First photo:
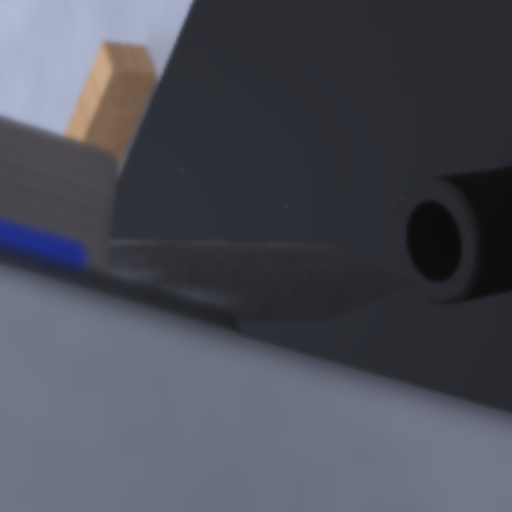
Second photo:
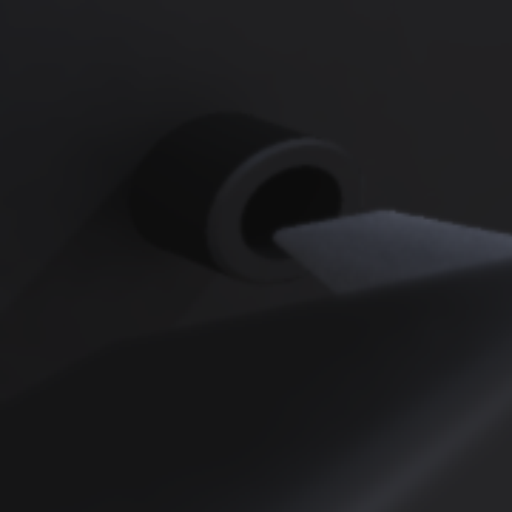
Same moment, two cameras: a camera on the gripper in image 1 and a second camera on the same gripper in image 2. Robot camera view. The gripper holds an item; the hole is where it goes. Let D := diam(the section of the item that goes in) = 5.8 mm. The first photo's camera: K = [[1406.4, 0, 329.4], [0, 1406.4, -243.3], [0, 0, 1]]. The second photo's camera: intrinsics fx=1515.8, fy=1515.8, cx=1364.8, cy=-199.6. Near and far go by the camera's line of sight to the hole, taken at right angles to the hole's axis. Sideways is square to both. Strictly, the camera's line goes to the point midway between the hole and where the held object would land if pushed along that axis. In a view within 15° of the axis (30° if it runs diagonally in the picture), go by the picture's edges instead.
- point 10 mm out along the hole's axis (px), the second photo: (375, 243)
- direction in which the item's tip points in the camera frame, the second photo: [-0.94, -0.05, 0.34]
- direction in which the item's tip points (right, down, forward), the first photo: [0.77, 0.22, 0.60]
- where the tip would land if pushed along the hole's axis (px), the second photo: (249, 224)

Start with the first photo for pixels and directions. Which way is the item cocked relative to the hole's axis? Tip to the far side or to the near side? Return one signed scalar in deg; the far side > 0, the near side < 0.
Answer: 0
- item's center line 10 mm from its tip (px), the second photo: (385, 258)
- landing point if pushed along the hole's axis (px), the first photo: (436, 275)
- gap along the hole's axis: 3.8 mm
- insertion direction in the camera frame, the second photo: [-0.88, -0.08, 0.46]

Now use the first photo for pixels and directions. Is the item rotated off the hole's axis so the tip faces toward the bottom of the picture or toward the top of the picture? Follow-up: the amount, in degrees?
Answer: 8° down

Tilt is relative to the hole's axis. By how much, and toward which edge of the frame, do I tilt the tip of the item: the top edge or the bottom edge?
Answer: 8° toward the top edge
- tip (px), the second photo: (279, 236)
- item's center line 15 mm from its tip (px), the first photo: (257, 282)
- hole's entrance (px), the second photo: (292, 212)
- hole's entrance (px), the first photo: (433, 241)
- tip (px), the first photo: (403, 282)
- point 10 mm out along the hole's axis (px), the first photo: (345, 257)

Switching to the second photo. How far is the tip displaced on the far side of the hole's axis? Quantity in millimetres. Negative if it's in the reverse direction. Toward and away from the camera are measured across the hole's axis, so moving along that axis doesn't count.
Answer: -2.2

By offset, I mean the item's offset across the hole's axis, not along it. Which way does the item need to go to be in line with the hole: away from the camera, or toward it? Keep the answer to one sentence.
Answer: It needs to go away from the camera.

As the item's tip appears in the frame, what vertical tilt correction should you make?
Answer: Tip tilted up

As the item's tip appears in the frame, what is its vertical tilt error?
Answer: Tip tilted down
